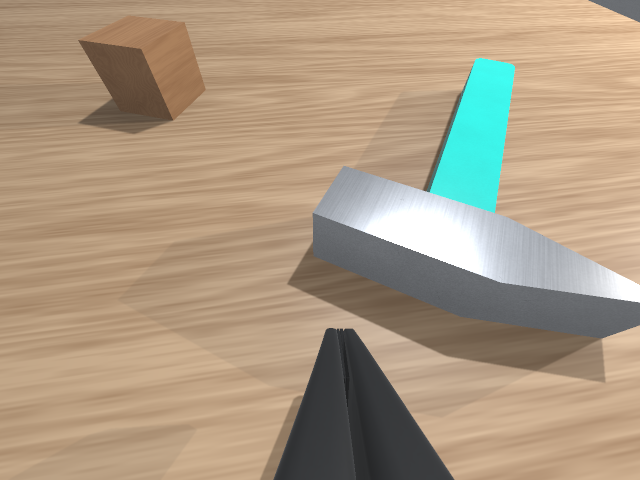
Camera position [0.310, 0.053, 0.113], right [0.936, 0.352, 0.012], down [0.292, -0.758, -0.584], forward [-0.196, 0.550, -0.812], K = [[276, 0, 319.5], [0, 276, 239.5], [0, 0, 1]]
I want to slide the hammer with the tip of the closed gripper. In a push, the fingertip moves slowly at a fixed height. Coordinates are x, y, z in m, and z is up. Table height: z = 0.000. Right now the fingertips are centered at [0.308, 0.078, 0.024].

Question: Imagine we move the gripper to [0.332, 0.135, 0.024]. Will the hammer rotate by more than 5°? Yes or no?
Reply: No
